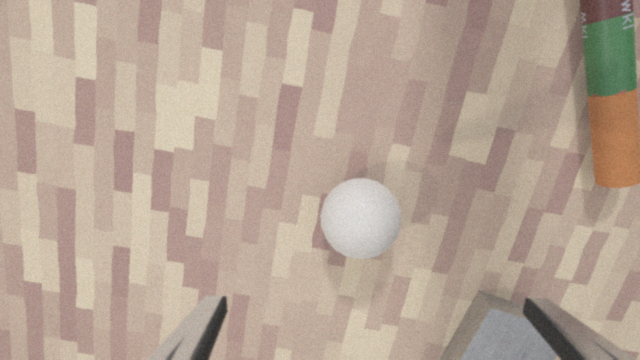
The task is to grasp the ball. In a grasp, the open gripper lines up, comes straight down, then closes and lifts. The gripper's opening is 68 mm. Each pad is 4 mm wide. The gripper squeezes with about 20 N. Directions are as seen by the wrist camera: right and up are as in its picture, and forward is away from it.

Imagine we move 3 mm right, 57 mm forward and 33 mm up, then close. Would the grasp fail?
Yes

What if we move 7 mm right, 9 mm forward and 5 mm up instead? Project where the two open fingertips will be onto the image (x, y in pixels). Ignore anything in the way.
(264, 272) and (531, 274)

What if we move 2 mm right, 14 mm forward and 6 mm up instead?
(248, 264) and (501, 266)
